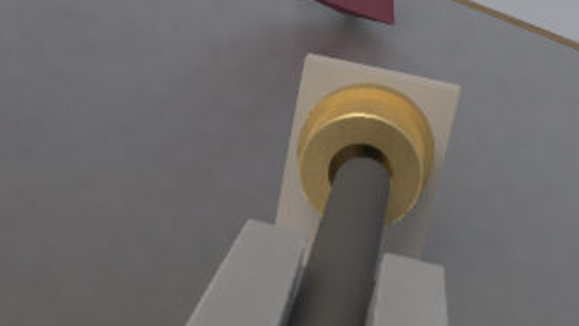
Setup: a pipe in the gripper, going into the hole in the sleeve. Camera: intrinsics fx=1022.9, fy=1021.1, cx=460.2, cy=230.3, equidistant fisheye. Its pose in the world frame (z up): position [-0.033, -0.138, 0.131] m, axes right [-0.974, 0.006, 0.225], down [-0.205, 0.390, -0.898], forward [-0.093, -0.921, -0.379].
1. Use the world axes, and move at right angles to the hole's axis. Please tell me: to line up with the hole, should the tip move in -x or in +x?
+x
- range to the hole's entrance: 20.0 cm
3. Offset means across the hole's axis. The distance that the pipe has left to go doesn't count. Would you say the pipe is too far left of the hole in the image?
No
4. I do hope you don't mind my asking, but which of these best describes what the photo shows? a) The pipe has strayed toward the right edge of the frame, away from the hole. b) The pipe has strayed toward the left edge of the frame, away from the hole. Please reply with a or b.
a
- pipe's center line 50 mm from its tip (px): [333, 299]
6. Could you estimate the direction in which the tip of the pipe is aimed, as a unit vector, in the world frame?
[-0.01, -1.00, 0.00]
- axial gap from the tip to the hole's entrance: 0.2 mm
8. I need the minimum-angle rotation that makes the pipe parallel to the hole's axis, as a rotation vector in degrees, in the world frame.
[0, 0, 0]
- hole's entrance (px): [360, 174]
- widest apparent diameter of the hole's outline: 65 px
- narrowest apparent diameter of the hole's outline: 60 px
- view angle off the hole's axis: 20.5°
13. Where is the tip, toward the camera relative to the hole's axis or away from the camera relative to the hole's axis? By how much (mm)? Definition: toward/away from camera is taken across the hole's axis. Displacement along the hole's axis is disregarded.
away, 1.8 mm
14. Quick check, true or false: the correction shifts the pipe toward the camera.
True
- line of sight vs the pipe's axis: 21.1°
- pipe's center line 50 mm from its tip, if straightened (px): [335, 299]
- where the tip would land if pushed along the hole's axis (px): [362, 183]
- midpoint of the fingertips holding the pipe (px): [331, 304]
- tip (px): [362, 183]
